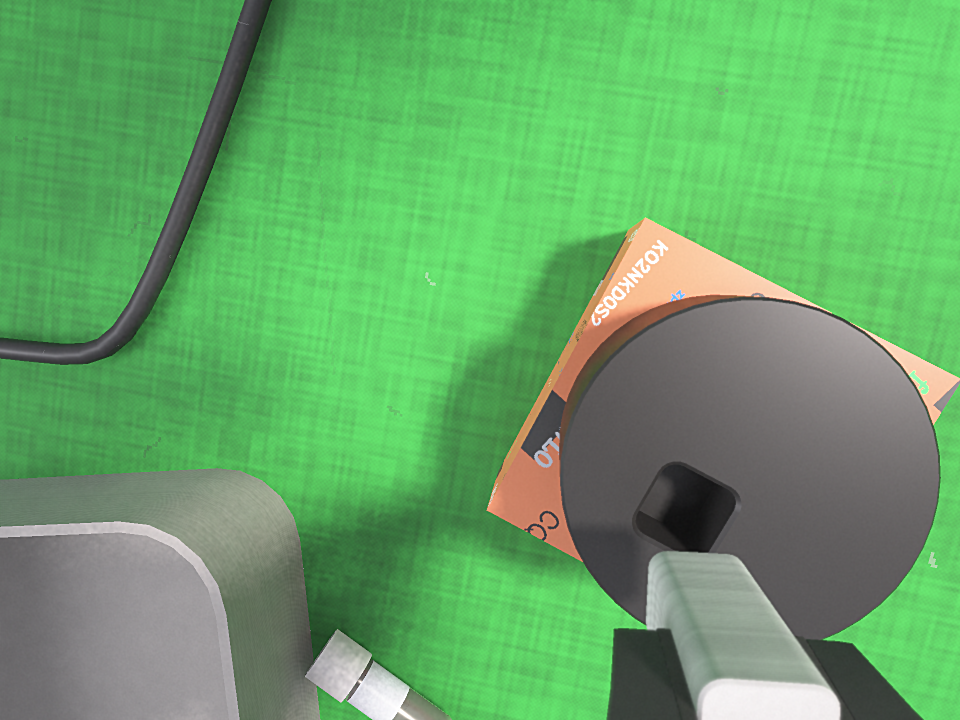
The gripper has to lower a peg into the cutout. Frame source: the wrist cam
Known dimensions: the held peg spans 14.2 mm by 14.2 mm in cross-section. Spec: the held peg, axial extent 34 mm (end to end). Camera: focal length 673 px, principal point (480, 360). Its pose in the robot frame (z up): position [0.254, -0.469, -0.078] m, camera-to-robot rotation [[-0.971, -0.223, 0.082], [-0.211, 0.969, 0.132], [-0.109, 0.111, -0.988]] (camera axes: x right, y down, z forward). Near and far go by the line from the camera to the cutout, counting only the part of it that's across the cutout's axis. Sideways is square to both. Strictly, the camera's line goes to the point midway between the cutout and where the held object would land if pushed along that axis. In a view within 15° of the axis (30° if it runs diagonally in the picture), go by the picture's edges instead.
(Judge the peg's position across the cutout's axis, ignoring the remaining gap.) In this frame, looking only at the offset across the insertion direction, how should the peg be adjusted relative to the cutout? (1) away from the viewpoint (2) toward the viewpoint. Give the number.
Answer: 2

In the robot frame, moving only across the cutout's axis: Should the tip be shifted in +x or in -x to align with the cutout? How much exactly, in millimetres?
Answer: -x, 1.0 mm

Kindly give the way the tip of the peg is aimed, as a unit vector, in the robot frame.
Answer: [0.02, -0.01, -1.00]

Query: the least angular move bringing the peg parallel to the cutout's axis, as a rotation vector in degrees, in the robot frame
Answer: [0, 1, 0]

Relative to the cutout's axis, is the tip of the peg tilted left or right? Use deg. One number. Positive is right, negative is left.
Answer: -1

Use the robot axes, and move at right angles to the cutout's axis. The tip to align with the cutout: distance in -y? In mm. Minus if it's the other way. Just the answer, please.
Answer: 6.6

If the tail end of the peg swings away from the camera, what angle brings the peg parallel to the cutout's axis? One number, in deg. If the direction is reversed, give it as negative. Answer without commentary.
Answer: -1

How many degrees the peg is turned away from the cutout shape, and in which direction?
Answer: 26° counterclockwise

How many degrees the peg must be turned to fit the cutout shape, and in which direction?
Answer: 26° clockwise
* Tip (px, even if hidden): (694, 596)
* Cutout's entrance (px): (686, 513)
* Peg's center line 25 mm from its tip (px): (742, 697)
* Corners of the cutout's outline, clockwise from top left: (670, 459), (743, 498), (702, 566), (630, 528)
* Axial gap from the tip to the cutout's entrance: 19.8 mm
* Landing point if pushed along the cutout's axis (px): (671, 546)
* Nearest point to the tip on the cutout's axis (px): (711, 557)
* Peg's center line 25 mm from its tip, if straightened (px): (738, 695)
